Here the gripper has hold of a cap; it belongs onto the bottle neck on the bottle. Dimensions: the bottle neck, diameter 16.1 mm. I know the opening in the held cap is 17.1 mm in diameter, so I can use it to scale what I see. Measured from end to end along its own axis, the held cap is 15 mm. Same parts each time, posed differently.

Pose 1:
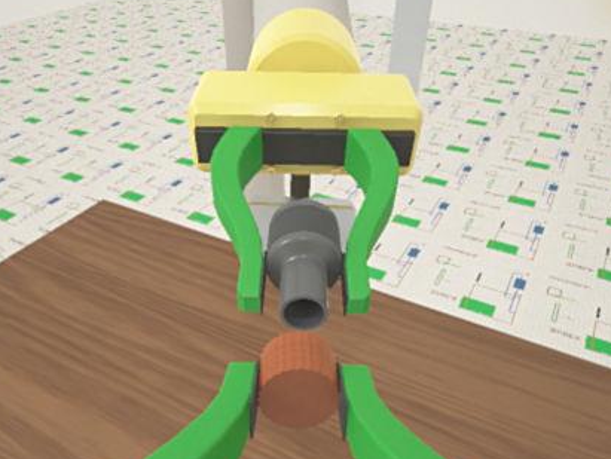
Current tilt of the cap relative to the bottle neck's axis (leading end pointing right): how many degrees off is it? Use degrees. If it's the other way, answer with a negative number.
-2.2

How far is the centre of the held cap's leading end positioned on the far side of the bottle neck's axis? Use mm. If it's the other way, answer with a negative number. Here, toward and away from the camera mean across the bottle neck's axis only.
-4.0

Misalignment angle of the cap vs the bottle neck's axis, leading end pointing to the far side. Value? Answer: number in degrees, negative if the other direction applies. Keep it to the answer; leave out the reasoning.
10.6
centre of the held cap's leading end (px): [297, 361]
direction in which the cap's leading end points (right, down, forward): [-0.02, -0.56, 0.83]
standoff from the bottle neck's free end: 23.5 mm

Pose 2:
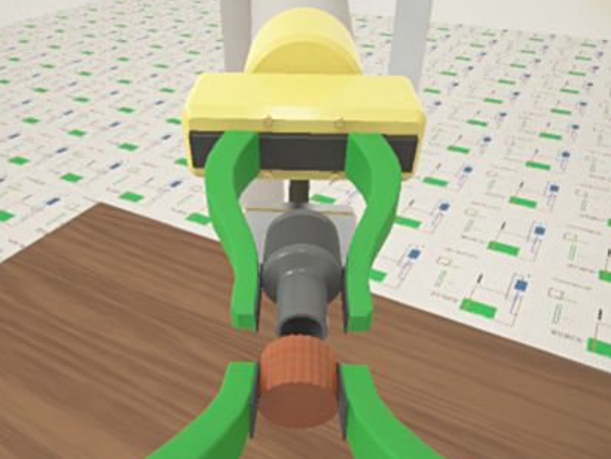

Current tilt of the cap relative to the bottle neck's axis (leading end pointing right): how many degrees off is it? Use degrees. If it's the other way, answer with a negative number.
0.0

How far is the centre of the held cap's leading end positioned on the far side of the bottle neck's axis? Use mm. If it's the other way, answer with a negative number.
-2.4

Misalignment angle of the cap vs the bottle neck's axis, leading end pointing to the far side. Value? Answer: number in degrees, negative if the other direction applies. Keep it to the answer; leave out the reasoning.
0.0
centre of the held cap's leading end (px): [298, 360]
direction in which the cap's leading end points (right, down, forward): [0.02, -0.70, 0.71]
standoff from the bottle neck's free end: 13.2 mm

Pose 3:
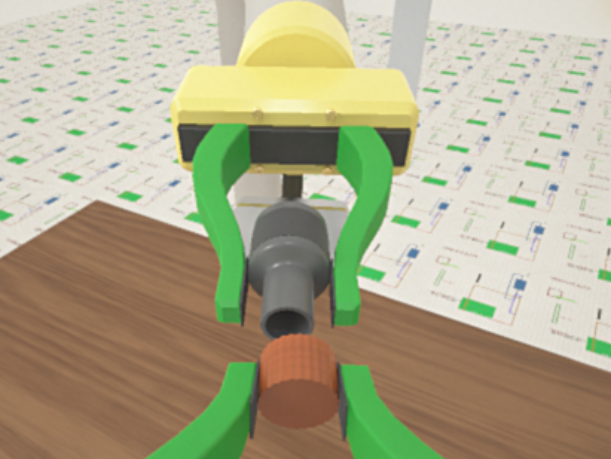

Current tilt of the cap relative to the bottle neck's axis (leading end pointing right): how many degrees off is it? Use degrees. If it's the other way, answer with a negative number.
-1.2

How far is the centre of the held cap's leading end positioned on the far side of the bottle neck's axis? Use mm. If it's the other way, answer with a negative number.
1.4

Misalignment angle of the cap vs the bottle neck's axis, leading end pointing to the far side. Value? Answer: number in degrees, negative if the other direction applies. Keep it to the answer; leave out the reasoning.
2.5
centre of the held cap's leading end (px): [297, 360]
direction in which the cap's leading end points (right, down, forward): [0.00, -0.67, 0.74]
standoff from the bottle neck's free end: 12.1 mm
